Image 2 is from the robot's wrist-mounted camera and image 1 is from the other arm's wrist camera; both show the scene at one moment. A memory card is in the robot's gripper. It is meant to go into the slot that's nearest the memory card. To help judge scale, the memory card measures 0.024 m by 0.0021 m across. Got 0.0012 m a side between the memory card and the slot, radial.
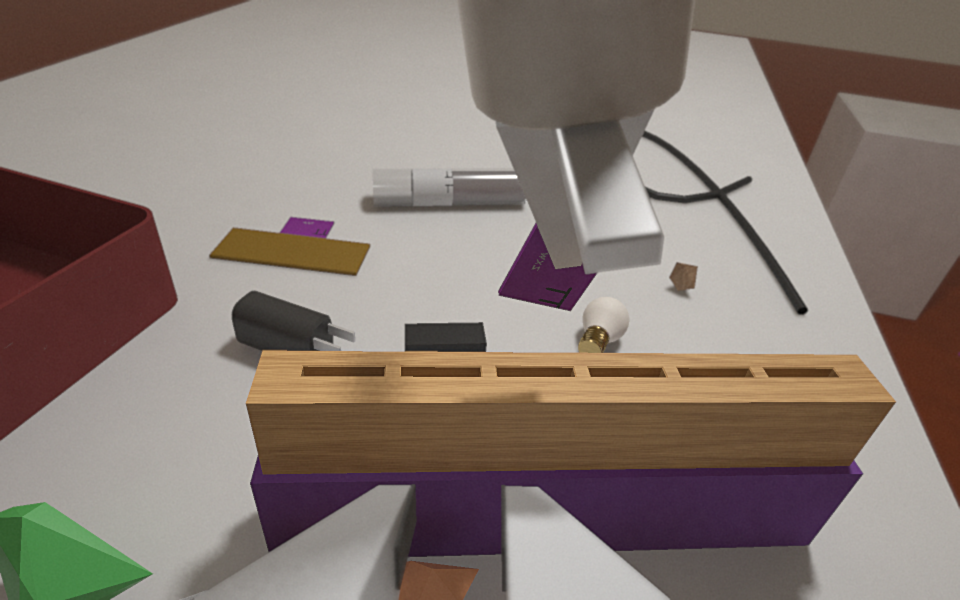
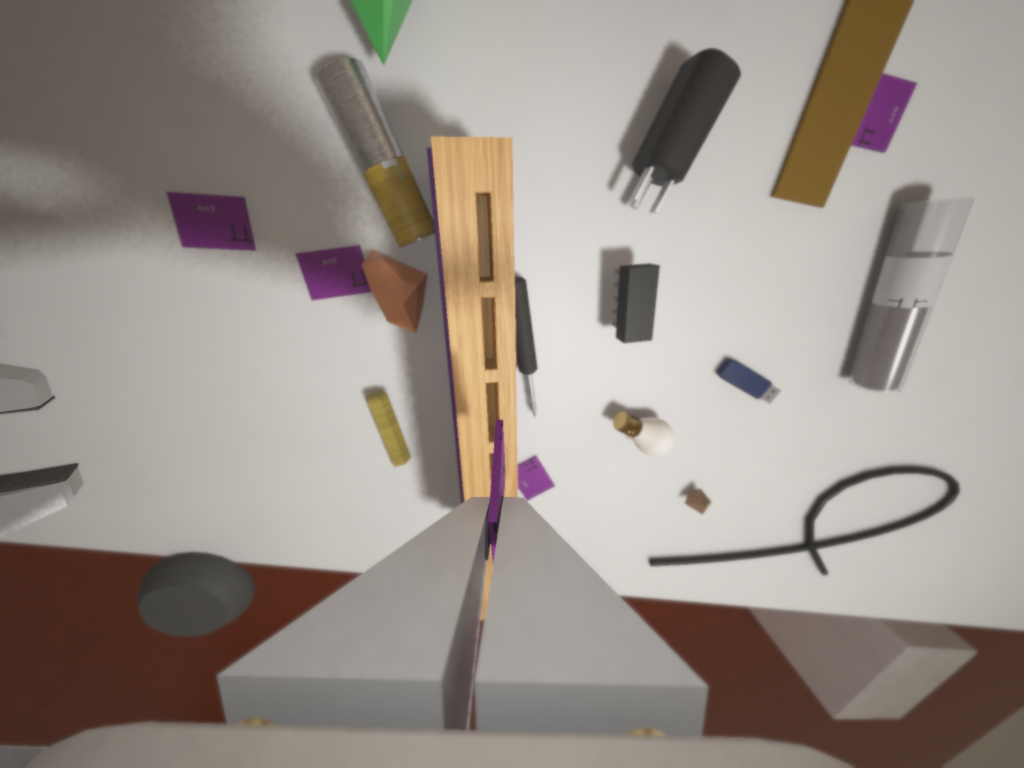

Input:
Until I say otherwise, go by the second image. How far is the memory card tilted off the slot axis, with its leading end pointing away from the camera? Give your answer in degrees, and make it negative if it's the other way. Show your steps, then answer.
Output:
Leading end at (501, 446)
30 mm back along its center line: (495, 540)
If it were straight, that would be at (515, 517)
The difference has a component of 22.2 px away from the camera
At about 3.1 px/mm, that's 22.2 / 3.1 = 7.2 mm
Its back end leans asin(7.2 / 30) = 14° that way, so its leading end points towards the camera
Answer: -14
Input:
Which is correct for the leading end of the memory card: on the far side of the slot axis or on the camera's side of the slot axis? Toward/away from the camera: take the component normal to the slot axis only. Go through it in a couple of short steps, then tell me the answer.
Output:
The second image: leading end at (501, 446), slot at (493, 413)
The first image: leading end at (534, 301), slot at (535, 371)
Let g be the gap along the axis, d the offset away from the second image's camera, and s the offset to the right in the second image
s ≈ 0.5 mm
In the second image it looks 10.5 mm out along the axis: 0.48 g + 0.88 d = 10.5
In the first image it looks 20.7 mm out along the axis: 0.73 g + 0.27 d + 0.63 s = 20.7
Solving: g = 29.5 mm, d = -4.1 mm
Answer: Camera's side
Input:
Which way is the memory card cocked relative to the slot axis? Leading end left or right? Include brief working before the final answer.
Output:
Leading end at (501, 446)
30 mm back along its center line: (495, 540)
If it were straight, that would be at (515, 517)
The difference has a component of 24.6 px left
At about 4.18 px/mm, that's 24.6 / 4.18 = 5.9 mm
Its back end leans asin(5.9 / 30) = 11° that way, so its leading end points right
Answer: Right
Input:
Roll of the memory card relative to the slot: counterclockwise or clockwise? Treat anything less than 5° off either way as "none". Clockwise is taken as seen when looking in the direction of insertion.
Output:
none
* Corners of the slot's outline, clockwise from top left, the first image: (496, 366), (572, 366), (575, 376), (497, 375)
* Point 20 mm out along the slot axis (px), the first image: (544, 325)
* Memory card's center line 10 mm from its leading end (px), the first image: (548, 279)
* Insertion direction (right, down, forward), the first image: [-0.08, 0.79, 0.61]
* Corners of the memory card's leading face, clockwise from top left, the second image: (496, 419), (503, 419), (505, 470), (499, 470)
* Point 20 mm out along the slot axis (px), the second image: (498, 441)
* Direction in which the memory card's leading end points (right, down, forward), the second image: [0.02, -0.63, 0.78]
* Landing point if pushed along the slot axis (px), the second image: (492, 404)
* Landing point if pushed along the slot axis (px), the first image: (523, 371)
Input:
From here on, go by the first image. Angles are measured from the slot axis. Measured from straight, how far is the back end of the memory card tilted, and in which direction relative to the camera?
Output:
5°, toward the camera
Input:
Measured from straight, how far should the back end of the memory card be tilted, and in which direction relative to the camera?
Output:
5°, away from the camera
